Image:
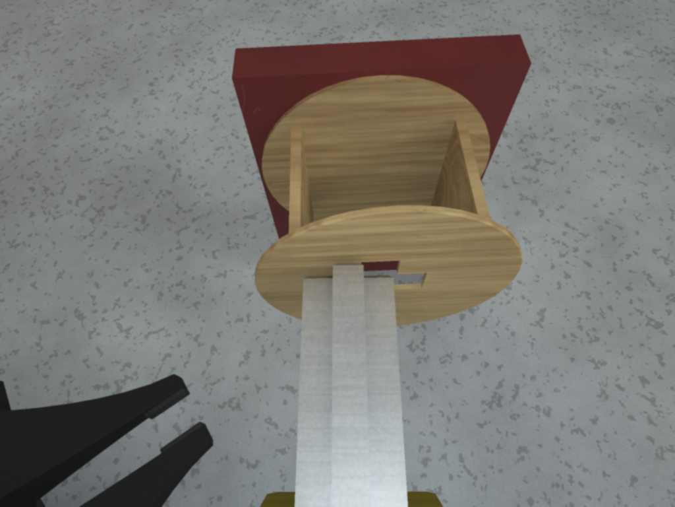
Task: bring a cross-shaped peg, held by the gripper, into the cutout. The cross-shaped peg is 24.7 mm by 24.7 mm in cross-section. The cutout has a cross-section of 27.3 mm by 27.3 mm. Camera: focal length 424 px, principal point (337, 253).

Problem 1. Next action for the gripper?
Tilt the cross-shaped peg's tail end 2 deg right and 3 deg to the near side, pivoting on its tip. Move the cross-shaped peg 8.5 mm right and 5.4 mm to the far side. Then slide it straight in.
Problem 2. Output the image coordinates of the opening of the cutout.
(377, 282)
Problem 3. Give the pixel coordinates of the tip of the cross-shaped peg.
(348, 279)
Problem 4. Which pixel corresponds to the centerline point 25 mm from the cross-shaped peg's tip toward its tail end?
(349, 369)
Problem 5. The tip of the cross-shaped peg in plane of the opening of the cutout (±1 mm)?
yes
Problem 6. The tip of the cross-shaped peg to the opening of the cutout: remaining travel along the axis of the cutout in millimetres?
0.8 mm
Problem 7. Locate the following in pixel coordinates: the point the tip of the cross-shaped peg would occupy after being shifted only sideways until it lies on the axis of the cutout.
(378, 285)
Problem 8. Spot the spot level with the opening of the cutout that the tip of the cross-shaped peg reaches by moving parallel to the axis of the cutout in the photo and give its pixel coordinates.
(348, 276)
